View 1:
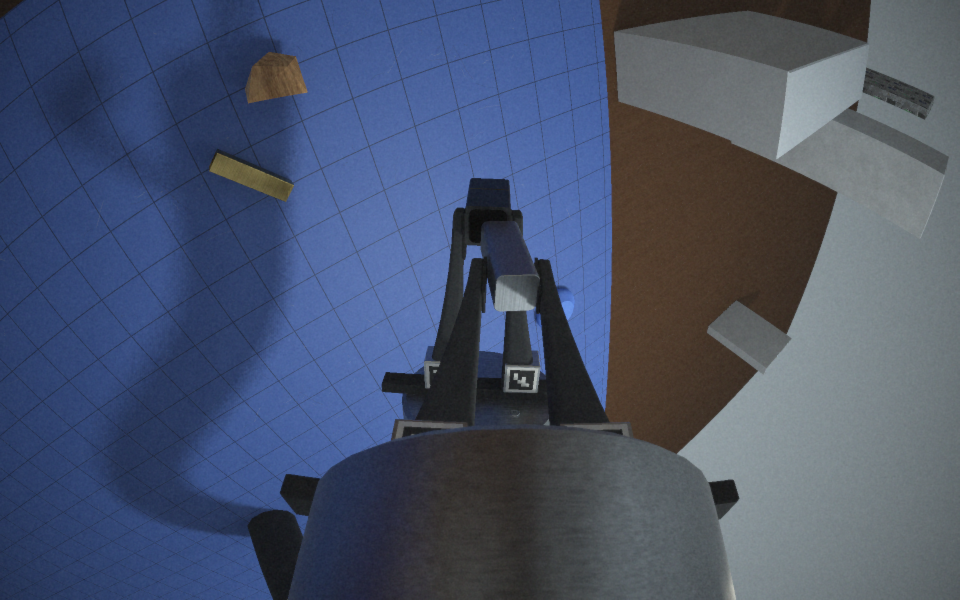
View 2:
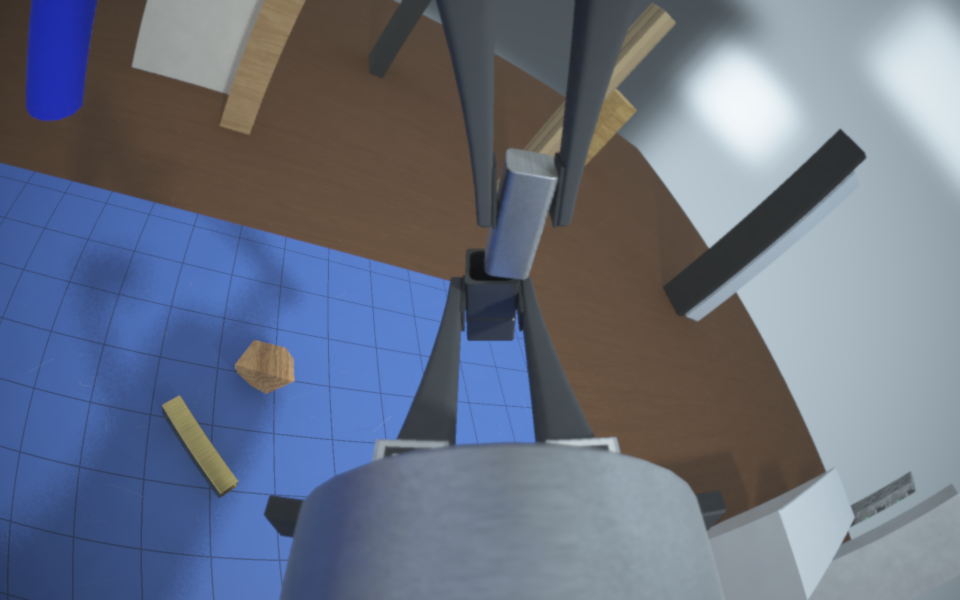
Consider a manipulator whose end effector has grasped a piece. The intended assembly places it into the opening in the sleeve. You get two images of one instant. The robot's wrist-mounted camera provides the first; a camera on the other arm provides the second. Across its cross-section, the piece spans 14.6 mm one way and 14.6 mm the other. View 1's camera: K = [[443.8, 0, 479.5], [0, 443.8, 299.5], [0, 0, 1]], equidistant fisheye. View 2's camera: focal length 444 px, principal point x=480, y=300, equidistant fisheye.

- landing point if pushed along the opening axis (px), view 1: x=499, y=233
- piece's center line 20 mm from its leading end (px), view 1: x=507, y=263
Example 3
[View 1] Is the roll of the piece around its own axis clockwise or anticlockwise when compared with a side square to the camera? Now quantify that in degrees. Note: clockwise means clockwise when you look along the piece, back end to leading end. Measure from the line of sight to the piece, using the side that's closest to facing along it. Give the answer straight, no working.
19 degrees clockwise
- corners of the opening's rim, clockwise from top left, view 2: x=469, y=251, x=512, y=251, x=515, y=280, x=468, y=280
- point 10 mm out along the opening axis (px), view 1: x=486, y=238
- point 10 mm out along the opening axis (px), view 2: x=492, y=242
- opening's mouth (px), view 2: x=491, y=265
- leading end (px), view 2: x=506, y=263
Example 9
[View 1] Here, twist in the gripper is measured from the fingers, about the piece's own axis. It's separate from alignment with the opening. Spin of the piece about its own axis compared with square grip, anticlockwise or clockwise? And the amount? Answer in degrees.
3 degrees clockwise
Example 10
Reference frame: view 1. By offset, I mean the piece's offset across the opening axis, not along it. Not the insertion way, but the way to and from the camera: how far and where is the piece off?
2.7 mm too far from the camera
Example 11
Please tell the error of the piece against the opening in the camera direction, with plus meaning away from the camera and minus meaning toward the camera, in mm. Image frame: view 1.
+2.7 mm
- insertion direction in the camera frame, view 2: [0.00, 0.69, 0.72]
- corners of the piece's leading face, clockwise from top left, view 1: x=481, y=220, x=518, y=220, x=515, y=252, x=480, y=253
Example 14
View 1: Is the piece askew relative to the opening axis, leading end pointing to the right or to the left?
left
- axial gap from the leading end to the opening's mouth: 3.5 mm
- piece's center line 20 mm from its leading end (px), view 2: x=518, y=214
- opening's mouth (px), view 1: x=487, y=226
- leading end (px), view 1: x=499, y=237
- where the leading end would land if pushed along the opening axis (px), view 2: x=505, y=270
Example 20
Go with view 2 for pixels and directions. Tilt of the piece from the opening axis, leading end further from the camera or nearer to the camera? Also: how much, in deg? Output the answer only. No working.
1 degree nearer
